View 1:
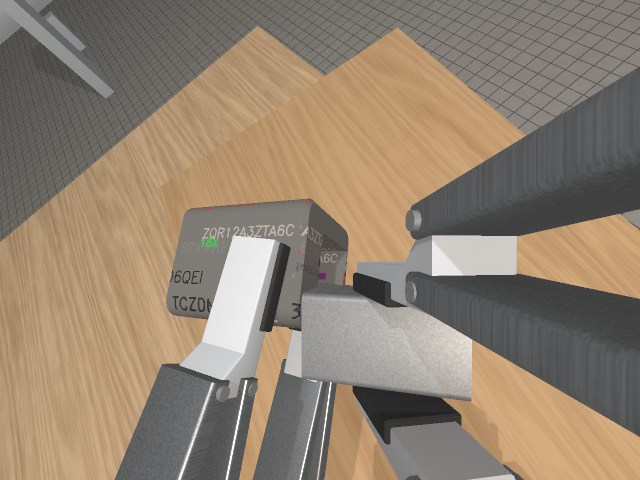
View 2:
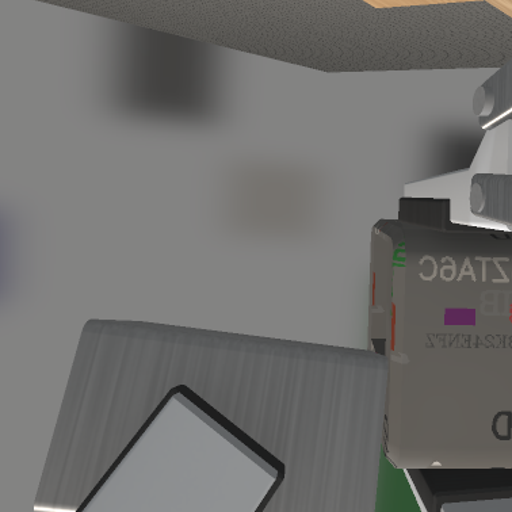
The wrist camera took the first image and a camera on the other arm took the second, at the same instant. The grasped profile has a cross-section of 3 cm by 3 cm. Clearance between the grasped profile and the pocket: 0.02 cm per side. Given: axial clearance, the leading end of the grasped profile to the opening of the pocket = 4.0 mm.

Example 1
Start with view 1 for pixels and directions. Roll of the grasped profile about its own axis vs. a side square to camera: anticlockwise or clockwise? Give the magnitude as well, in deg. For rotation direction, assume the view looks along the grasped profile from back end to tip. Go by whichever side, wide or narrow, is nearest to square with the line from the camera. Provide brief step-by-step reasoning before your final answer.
Across its tip, its midline runs from x=315, y=366 to x=316, y=287
Square to the camera, that would run from x=312, y=368 to x=319, y=287
So it's rolled about 14° anticlockwise
So: anticlockwise, 14°
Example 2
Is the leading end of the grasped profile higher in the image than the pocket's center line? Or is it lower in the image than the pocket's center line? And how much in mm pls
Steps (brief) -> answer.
Tip at x=315, y=327, pocket at x=333, y=274
Gap along the axis ≈ 4.0 mm
Pushed straight in, it lands at x=306, y=326
Its miss has a component of 52.7 px toward the bottom of the picture
Scale that way ≈ 2.38 px/mm
Offset = 52.7 / 2.38 = 22.1 mm
So: lower, 22.1 mm
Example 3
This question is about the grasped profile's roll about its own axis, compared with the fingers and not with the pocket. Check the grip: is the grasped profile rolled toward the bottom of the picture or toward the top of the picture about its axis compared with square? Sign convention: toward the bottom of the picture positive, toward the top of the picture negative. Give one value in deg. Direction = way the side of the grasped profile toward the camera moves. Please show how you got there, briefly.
Across its tip, its midline runs from x=315, y=366 to x=316, y=287
Square in the fingers, that would run from x=315, y=366 to x=316, y=287
So it's rolled about 0°
So: 0
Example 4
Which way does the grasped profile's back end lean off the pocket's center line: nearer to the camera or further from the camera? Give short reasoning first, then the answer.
If it were straight, the grasped profile would be seen about 65° from end-on
It's seen about 71° from end-on
Its back end leans 71 - 65 = 6° further from the camera, so its tip points nearer to the camera
So: further
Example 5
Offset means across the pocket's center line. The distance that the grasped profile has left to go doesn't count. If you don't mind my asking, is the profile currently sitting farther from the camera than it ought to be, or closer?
closer
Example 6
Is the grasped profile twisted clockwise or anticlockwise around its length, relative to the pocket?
anticlockwise
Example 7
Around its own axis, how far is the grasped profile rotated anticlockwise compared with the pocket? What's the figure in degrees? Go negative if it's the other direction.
+16
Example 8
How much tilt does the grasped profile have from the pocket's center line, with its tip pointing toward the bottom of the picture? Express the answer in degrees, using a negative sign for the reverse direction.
0
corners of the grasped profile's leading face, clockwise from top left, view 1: x=301, y=293, x=327, y=283, x=327, y=354, x=301, y=380
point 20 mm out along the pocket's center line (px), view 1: x=375, y=275
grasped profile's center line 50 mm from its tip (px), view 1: x=455, y=338
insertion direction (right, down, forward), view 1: [-0.91, 0.02, 0.41]
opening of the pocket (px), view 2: x=378, y=296
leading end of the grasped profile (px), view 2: x=369, y=431
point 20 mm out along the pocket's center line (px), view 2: x=299, y=295
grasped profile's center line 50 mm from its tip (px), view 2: x=117, y=401
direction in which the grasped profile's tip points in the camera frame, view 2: [0.99, 0.14, 0.05]
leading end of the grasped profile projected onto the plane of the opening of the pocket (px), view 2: x=389, y=431
